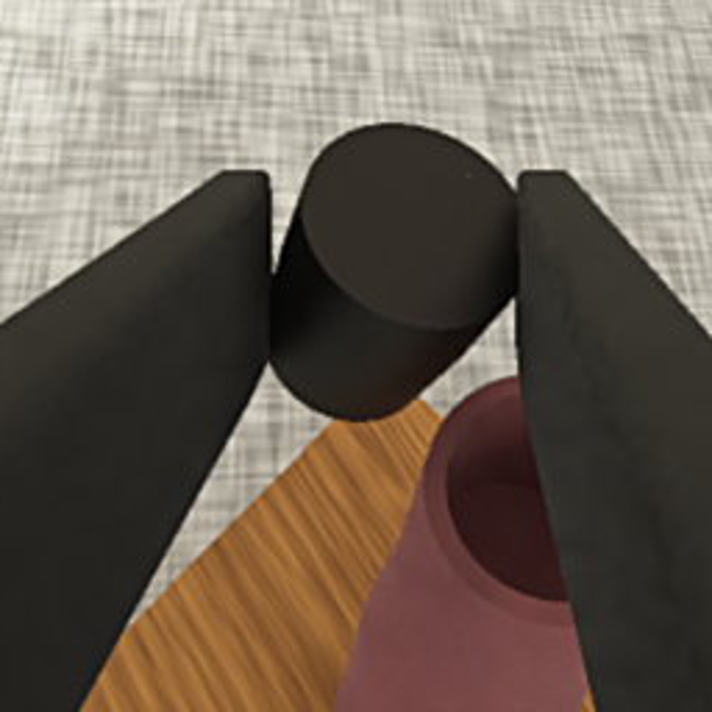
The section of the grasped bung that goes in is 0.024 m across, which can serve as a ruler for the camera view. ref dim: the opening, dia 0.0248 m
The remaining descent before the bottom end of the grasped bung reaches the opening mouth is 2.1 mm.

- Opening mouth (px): (553, 491)
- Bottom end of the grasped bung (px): (349, 339)
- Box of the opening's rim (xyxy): [445, 392, 658, 602]
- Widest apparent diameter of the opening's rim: 224 px
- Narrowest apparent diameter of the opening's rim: 198 px
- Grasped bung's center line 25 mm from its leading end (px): (416, 225)
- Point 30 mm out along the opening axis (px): (620, 360)
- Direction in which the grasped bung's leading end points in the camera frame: [-0.35, 0.63, 0.70]
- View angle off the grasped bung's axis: 33.0 deg
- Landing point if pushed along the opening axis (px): (347, 348)
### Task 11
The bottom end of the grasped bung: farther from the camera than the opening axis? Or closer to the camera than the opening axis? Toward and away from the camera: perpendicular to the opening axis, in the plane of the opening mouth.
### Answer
Farther
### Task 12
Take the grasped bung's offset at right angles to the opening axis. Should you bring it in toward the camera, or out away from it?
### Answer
In toward the camera
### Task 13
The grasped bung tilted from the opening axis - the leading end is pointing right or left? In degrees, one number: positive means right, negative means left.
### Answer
-10.1
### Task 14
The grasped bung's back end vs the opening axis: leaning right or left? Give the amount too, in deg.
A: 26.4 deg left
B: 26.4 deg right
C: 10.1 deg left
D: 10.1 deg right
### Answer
D
